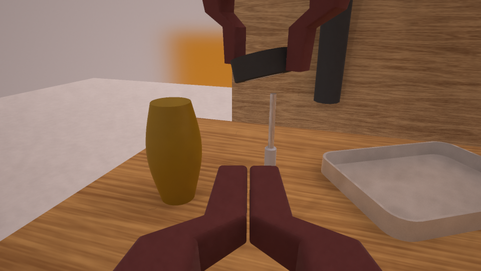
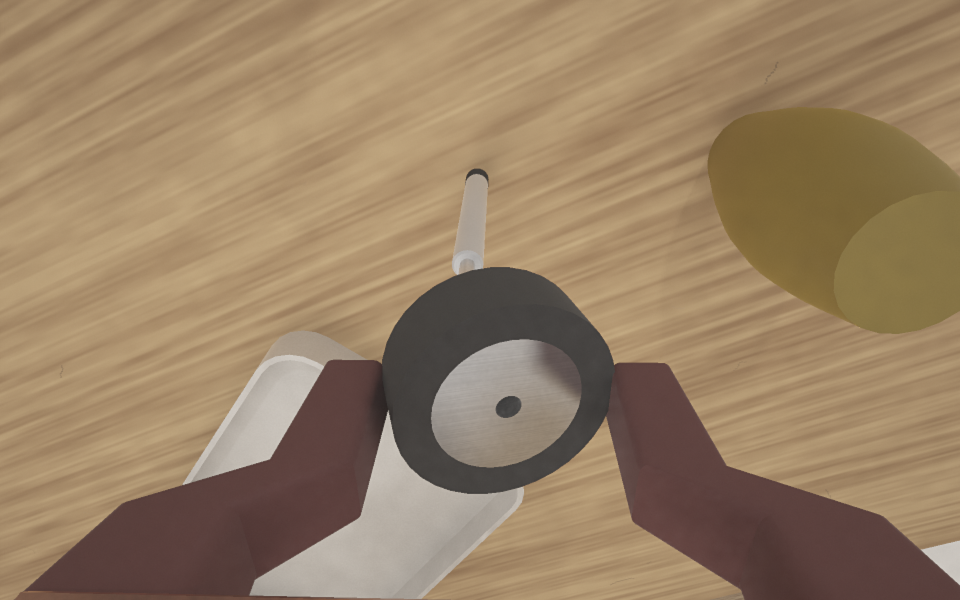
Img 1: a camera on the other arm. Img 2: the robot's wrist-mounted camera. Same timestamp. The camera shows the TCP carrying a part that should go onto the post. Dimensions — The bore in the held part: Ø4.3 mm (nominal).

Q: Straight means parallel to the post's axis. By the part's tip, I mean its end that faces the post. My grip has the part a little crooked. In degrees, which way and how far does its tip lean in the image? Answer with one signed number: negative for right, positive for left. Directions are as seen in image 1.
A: -14°

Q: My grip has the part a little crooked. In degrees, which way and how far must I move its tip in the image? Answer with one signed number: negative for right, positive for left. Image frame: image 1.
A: 14°

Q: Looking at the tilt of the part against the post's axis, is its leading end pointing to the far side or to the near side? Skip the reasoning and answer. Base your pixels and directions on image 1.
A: Near side

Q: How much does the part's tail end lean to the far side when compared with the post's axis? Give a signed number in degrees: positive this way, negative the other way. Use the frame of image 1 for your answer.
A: 10

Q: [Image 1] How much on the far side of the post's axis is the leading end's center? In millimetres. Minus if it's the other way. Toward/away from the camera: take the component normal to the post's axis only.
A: 0.5

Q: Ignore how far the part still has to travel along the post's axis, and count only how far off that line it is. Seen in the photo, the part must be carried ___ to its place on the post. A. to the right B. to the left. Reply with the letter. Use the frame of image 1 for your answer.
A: A
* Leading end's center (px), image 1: (263, 77)
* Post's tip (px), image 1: (273, 93)
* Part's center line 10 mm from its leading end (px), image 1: (260, 60)
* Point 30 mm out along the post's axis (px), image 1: (275, 43)
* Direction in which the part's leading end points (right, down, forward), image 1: [0.21, 0.97, 0.16]
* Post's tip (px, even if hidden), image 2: (458, 344)
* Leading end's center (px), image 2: (484, 359)
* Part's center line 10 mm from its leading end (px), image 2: (501, 392)
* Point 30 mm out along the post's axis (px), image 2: (446, 451)
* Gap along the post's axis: 9.9 mm
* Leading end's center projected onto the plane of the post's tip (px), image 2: (485, 330)
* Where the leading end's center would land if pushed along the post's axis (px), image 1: (263, 93)
